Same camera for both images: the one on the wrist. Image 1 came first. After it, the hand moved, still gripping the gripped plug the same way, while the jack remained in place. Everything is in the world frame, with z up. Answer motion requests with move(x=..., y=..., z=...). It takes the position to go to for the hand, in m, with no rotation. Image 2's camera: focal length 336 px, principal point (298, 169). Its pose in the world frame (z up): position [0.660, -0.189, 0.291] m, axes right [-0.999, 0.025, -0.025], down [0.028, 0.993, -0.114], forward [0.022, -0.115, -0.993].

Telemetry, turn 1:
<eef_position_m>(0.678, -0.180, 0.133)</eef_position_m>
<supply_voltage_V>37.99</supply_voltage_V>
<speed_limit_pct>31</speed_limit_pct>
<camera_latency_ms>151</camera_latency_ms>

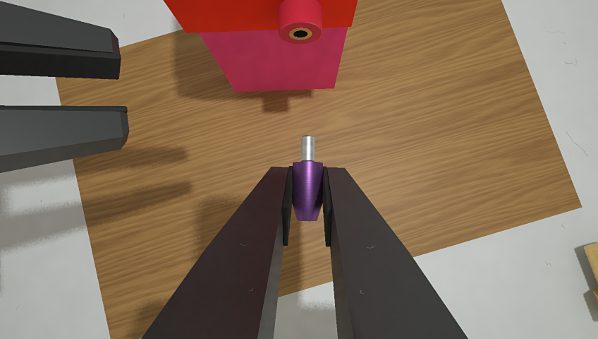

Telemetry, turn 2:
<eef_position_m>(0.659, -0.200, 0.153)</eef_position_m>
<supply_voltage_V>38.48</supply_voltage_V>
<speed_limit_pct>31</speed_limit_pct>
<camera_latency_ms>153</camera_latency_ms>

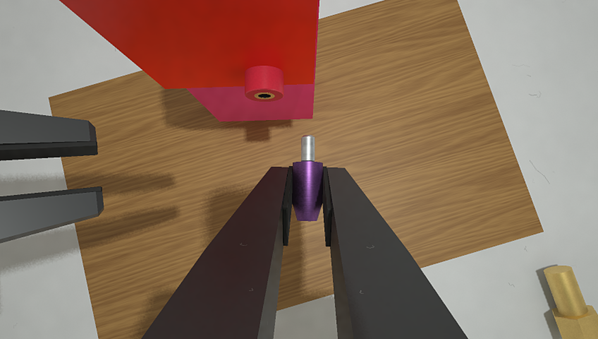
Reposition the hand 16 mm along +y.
move(x=0.659, y=-0.184, z=0.153)

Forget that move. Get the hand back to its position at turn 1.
move(x=0.678, y=-0.180, z=0.133)
